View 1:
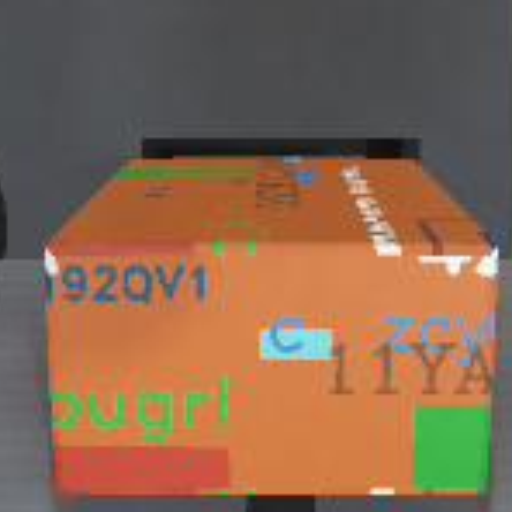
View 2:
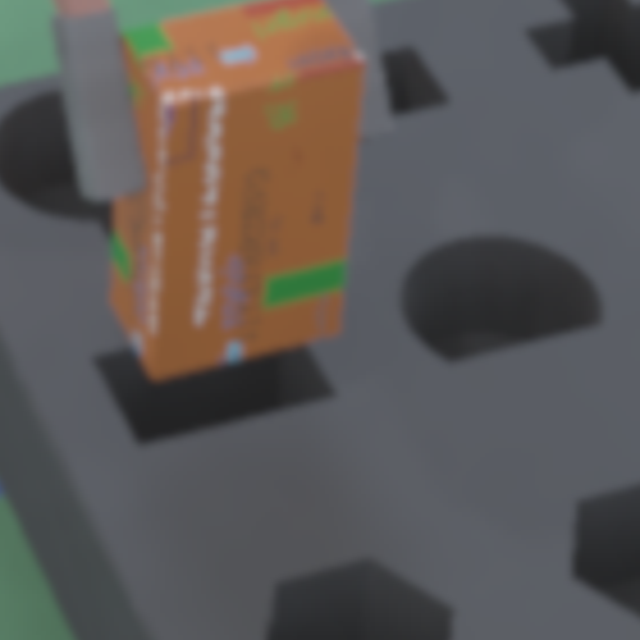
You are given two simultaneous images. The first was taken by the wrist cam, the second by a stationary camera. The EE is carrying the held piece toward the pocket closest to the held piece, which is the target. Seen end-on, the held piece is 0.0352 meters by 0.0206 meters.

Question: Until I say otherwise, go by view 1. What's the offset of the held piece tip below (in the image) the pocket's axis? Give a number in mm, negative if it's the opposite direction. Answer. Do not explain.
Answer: -0.2

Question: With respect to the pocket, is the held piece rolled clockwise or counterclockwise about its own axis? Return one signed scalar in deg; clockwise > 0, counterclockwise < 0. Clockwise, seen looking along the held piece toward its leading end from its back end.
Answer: 0

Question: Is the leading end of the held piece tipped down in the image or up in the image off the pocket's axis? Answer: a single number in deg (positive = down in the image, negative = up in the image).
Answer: 0

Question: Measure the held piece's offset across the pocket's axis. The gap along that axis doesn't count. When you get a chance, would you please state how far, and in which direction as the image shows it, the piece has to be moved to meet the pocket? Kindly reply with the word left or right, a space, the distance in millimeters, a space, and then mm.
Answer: right 1.2 mm

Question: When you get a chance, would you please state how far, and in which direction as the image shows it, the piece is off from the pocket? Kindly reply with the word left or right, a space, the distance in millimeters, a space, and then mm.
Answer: left 1.2 mm
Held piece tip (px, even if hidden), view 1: [272, 237]
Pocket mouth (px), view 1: [280, 223]
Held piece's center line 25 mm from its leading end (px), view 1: [271, 277]
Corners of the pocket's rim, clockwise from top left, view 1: [141, 138], [419, 138], [416, 306], [144, 306]
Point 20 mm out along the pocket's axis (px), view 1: [281, 247]
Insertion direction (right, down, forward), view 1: [0.00, -0.26, 0.97]
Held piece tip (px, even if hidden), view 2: [224, 320]
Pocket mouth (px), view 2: [213, 376]
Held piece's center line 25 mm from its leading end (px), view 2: [231, 215]
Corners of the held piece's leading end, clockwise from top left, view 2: [115, 306], [290, 264], [333, 335], [155, 379]
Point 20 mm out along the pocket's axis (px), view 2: [219, 295]
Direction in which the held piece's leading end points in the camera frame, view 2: [-0.02, 0.79, 0.61]
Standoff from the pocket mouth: 13.6 mm
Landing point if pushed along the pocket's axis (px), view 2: [220, 375]
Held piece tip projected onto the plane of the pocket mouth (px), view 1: [272, 221]

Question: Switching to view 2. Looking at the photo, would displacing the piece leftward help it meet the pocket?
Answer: Yes

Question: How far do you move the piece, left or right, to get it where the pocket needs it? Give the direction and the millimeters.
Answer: 1.1 mm left
